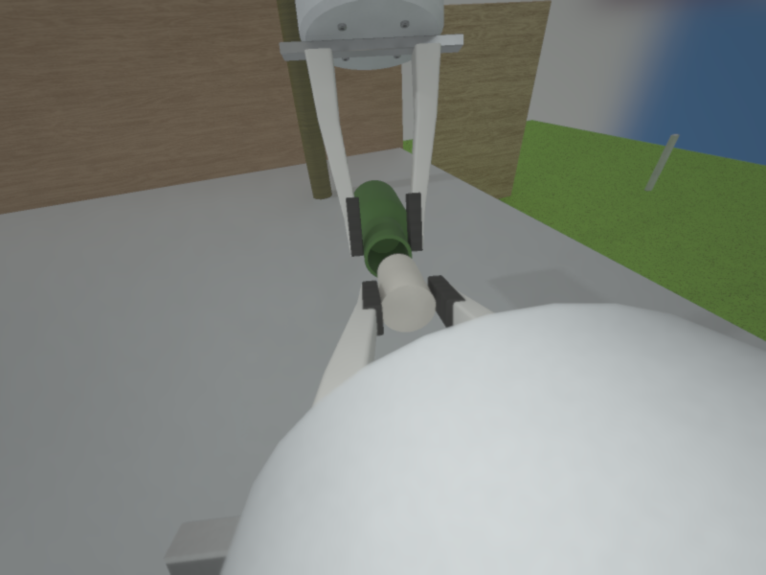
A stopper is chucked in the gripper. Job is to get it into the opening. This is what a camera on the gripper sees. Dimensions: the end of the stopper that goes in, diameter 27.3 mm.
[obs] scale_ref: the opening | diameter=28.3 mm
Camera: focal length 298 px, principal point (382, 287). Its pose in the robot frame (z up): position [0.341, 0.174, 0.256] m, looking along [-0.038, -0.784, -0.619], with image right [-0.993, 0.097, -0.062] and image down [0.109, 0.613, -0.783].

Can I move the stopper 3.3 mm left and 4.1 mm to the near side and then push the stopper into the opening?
Yes. It's already straight, so go ahead.

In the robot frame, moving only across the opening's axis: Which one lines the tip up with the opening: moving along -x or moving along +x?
+x

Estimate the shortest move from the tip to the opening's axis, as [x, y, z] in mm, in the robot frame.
[4.0, -0.5, 3.4]

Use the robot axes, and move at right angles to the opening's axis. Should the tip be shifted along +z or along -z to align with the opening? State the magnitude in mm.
3.4 mm +z
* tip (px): (397, 272)
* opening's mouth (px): (388, 258)
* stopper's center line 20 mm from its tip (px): (401, 288)
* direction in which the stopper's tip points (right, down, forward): [-0.09, -0.49, 0.87]
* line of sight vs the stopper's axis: 27°
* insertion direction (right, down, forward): [-0.09, -0.49, 0.87]
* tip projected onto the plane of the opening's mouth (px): (394, 262)
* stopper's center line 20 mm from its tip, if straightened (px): (401, 288)
